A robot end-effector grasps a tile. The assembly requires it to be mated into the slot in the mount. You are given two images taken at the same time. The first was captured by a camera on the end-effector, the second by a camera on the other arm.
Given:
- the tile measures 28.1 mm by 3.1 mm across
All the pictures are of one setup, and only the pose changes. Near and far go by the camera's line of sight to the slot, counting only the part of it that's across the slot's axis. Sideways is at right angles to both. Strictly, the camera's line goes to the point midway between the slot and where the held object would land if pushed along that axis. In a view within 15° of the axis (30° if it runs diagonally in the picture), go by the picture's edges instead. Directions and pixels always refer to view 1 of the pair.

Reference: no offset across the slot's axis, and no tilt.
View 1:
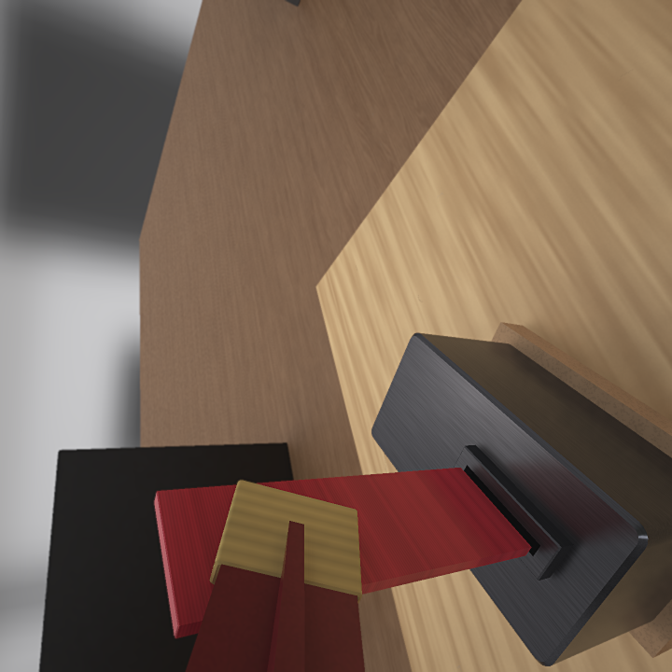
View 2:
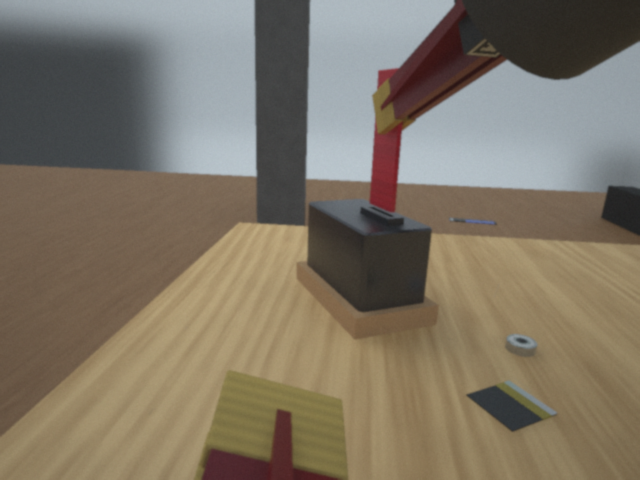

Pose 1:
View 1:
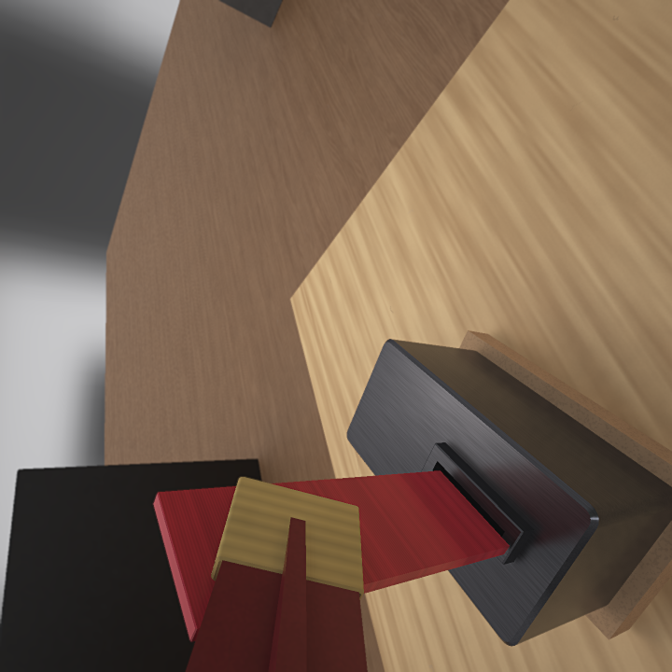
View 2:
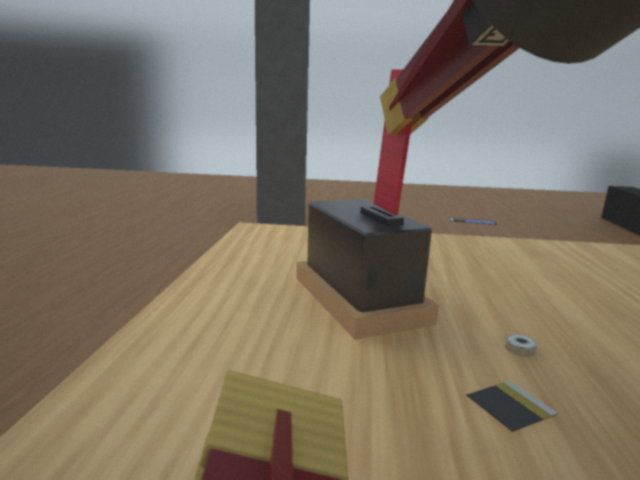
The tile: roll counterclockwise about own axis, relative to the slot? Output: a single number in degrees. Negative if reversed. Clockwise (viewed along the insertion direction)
-2
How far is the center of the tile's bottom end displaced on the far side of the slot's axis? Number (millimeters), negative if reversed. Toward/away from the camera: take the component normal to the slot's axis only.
-2.8
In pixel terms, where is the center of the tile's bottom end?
(470, 509)
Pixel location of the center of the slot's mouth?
(465, 498)
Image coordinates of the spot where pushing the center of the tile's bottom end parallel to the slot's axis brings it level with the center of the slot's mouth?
(475, 508)
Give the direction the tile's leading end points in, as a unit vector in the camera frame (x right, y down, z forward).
[0.78, 0.13, 0.61]

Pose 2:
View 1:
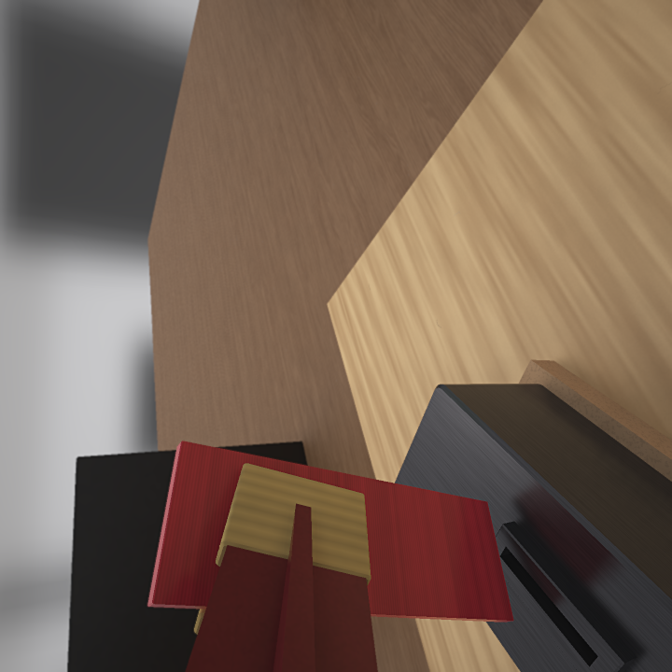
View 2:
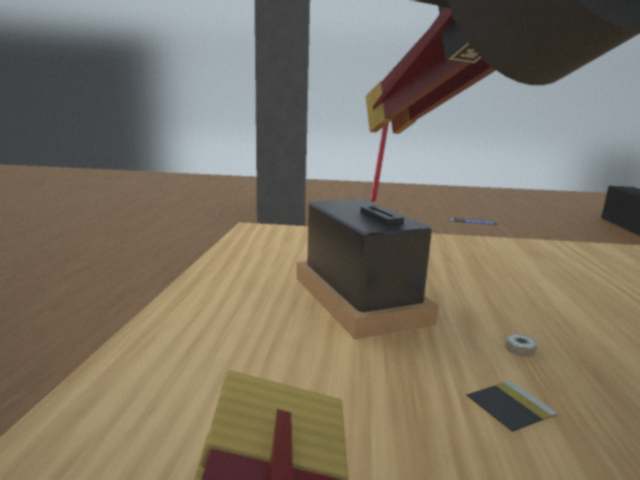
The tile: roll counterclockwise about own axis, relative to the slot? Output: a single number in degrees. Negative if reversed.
-28
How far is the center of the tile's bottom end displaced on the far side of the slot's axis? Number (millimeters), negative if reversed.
5.2
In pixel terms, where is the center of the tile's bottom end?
(495, 558)
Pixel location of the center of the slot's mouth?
(543, 601)
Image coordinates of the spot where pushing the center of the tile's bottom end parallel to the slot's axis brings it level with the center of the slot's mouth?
(507, 555)
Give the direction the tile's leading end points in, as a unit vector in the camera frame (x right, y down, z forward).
[0.85, 0.30, 0.43]

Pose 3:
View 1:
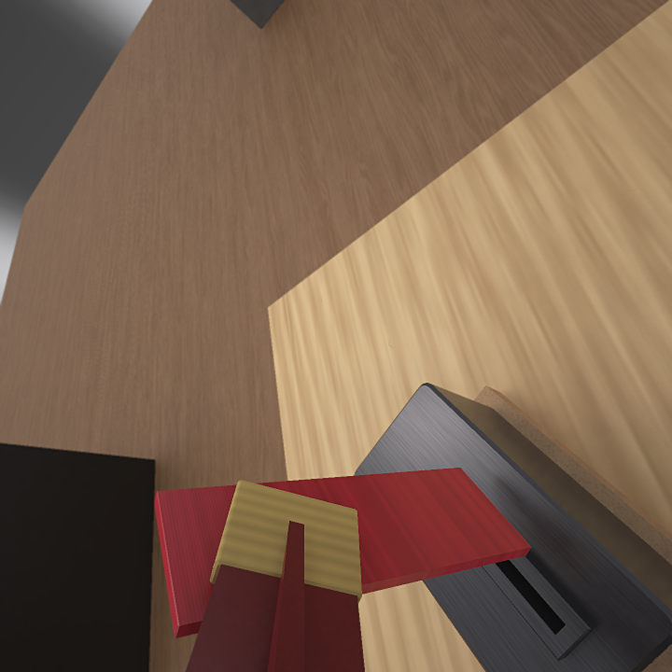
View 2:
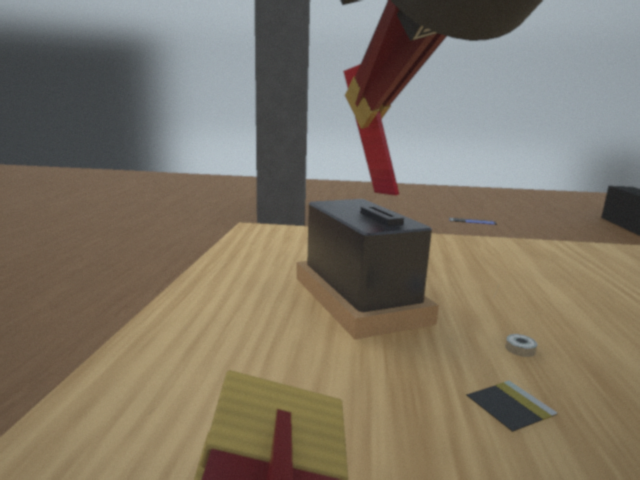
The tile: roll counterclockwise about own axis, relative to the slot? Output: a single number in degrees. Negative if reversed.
2
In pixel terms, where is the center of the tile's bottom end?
(491, 507)
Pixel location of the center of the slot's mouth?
(516, 578)
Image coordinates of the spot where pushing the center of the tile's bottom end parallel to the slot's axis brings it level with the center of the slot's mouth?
(505, 508)
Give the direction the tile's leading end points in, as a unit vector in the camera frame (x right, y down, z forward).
[0.85, 0.09, 0.51]

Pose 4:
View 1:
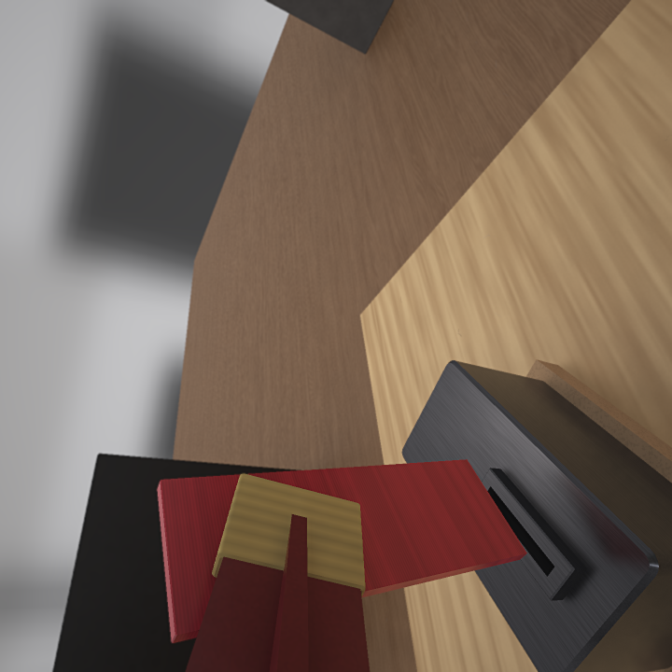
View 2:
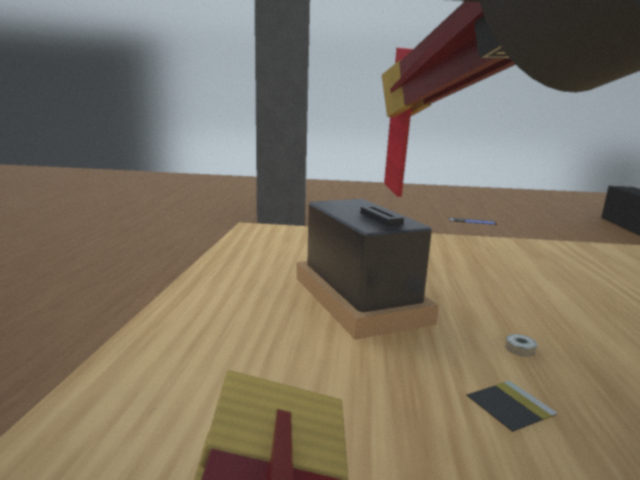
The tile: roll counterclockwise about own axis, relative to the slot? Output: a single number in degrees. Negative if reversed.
-12
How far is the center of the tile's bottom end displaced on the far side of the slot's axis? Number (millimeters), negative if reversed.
-4.9
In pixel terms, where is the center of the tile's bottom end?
(492, 506)
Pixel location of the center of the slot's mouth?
(516, 527)
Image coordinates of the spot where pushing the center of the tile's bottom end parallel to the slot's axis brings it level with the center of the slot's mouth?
(528, 508)
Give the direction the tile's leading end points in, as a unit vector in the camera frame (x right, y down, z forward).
[0.85, 0.09, 0.51]

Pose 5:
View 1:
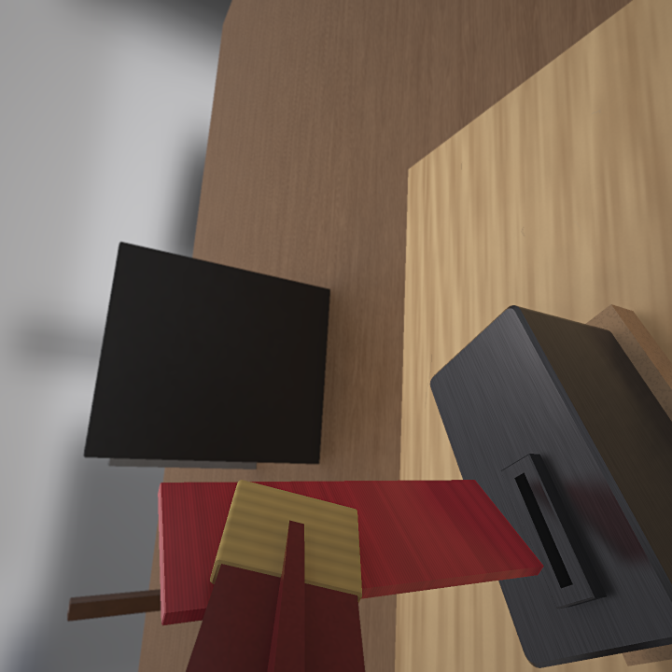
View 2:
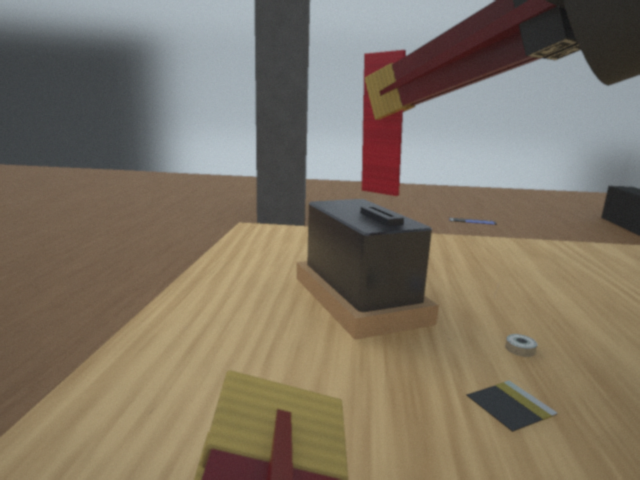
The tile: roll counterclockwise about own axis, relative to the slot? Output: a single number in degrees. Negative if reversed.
24
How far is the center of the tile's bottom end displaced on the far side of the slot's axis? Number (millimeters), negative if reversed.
1.6
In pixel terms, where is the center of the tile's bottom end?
(504, 523)
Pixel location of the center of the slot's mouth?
(541, 527)
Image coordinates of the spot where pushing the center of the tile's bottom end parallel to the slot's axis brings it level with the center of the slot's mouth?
(535, 521)
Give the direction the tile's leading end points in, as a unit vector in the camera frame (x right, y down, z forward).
[0.89, 0.13, 0.43]
